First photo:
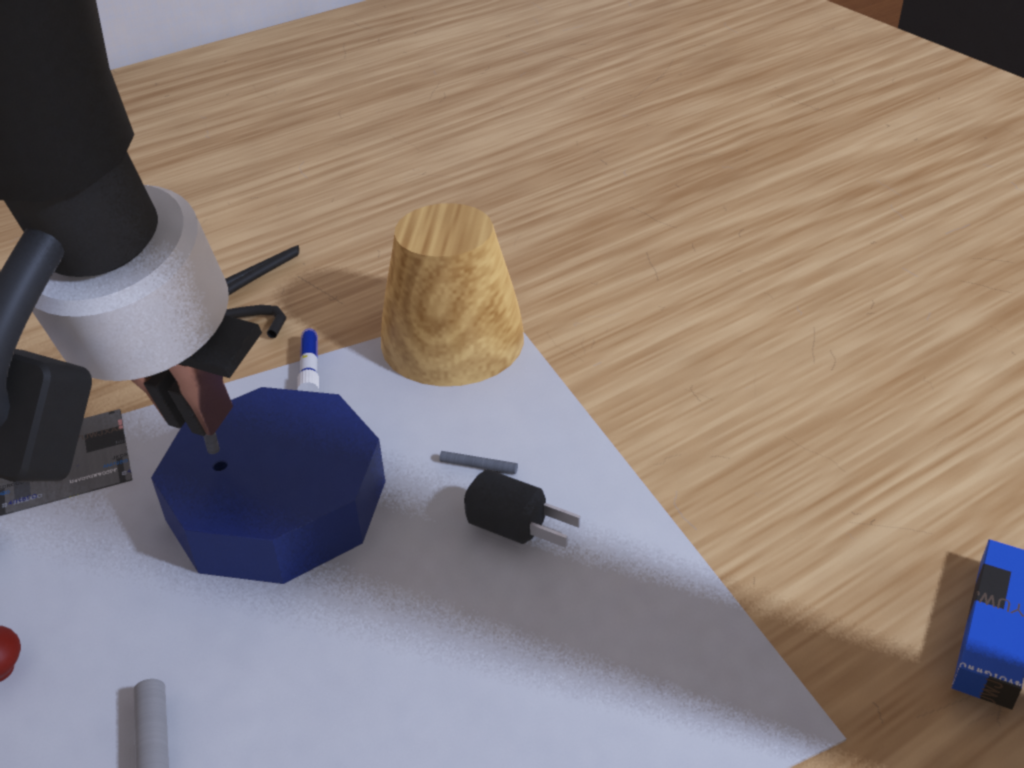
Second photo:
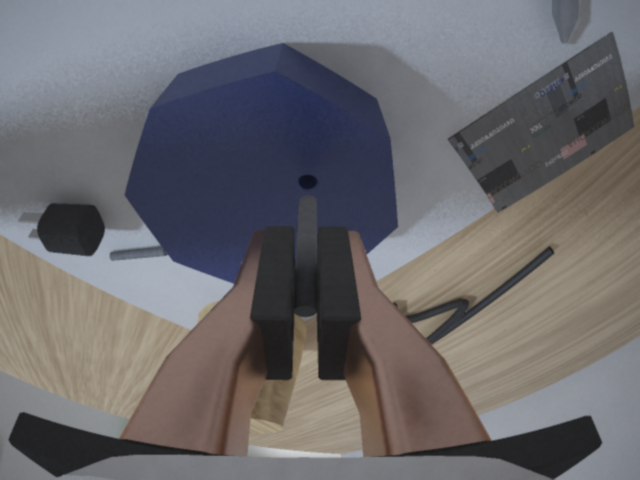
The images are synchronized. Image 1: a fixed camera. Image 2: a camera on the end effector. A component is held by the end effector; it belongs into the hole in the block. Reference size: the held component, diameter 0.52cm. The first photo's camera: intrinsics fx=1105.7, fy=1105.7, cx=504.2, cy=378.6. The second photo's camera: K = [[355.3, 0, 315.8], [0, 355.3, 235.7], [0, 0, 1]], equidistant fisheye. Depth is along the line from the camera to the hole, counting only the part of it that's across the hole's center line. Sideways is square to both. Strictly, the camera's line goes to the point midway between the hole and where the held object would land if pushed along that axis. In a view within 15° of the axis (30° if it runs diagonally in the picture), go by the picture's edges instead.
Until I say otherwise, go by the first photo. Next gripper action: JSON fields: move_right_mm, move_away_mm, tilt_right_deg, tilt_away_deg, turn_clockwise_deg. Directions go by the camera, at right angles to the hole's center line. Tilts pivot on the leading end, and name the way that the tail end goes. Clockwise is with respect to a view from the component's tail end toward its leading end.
{"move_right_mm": 0.9, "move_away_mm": 0.5, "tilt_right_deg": -1, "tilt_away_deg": 0, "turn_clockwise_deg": 0}
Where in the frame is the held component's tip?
(213, 449)
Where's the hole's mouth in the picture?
(219, 465)
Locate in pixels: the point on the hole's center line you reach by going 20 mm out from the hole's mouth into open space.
(210, 431)
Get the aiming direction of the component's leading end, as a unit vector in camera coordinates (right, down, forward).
[0.02, 0.77, 0.64]
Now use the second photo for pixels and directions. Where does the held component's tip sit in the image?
(308, 202)
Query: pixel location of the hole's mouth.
(307, 183)
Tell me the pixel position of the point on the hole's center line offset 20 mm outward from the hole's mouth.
(307, 228)
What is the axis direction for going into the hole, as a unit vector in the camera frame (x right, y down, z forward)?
[-0.01, -0.73, 0.68]
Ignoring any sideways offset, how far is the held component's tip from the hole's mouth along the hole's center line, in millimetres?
10.1 mm
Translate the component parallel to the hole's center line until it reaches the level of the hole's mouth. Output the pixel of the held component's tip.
(308, 180)
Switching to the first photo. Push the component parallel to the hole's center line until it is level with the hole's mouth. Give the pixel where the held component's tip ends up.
(218, 466)
